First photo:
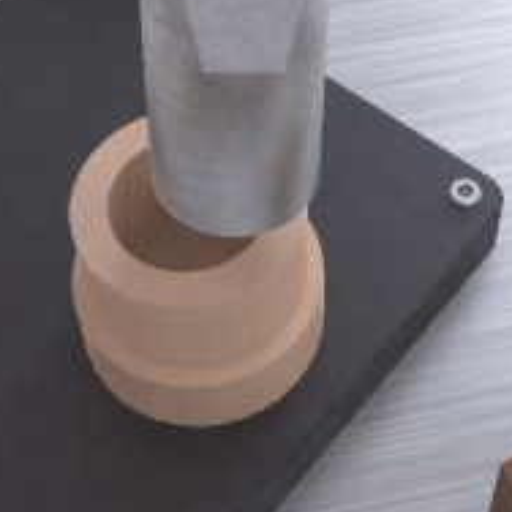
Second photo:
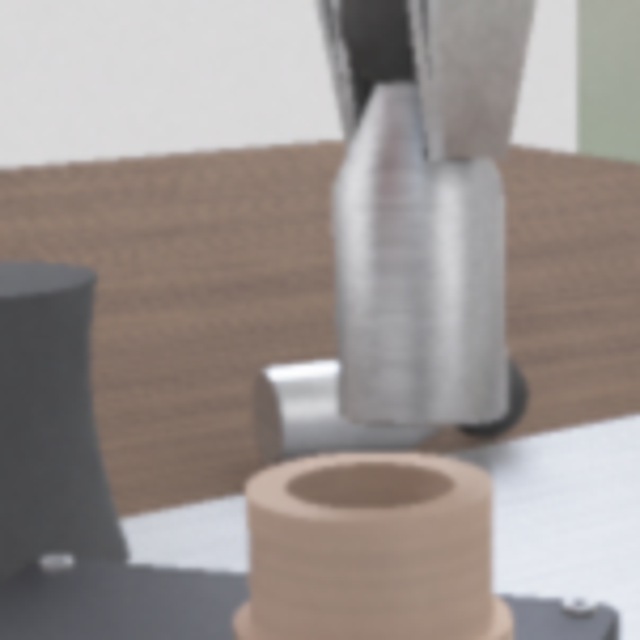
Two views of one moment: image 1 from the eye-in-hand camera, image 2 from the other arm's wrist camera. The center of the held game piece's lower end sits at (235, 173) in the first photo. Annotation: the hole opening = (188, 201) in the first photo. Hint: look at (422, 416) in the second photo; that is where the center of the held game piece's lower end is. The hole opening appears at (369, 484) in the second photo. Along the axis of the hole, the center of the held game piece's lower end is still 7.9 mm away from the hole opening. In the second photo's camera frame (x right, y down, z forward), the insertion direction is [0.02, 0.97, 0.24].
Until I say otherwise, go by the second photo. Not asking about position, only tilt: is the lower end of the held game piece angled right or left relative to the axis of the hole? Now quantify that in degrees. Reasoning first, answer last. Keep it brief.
Lower end at (422, 416)
30 mm back along its center line: (417, 158)
If it were straight, that would be at (418, 159)
The difference has a component of 0.5 px left
At about 8.76 px/mm, that's 0.5 / 8.76 = 0.1 mm
Its back end leans asin(0.1 / 30) = 0° that way
=> 0 degrees
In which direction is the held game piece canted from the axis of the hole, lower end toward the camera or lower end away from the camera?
toward
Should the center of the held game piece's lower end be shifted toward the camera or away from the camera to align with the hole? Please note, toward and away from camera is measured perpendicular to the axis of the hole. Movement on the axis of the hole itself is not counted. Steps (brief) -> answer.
The second photo: lower end at (422, 416), hole at (369, 484)
The first photo: lower end at (235, 173), hole at (188, 201)
Let g be the gap along the axis, d the offset away from the second photo's camera, and s the offset to the right in the second photo
s ≈ 6.3 mm
In the second photo it looks 7.8 mm out along the axis: 0.96 g + 0.28 d = 7.8
In the first photo it looks 2.4 mm out along the axis: 0.56 g + 0.7 d - 0.44 s = 2.4
Solving: g = 7.8 mm, d = 1.2 mm
=> toward
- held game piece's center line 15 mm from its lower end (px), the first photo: (235, 83)
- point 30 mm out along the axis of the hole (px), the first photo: (166, 43)
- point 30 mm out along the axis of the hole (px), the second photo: (364, 231)
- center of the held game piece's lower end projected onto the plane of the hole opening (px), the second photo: (423, 481)
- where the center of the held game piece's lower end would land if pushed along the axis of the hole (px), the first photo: (238, 210)
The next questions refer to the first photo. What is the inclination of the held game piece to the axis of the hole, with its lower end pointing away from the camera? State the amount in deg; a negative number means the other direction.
-6
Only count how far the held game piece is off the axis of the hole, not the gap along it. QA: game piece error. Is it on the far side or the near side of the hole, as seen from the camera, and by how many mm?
Near side, 2.3 mm
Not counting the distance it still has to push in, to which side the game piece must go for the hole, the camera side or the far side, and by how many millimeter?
To the far side, 2.3 mm.
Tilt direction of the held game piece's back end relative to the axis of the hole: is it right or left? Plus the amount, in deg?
right, 4 degrees
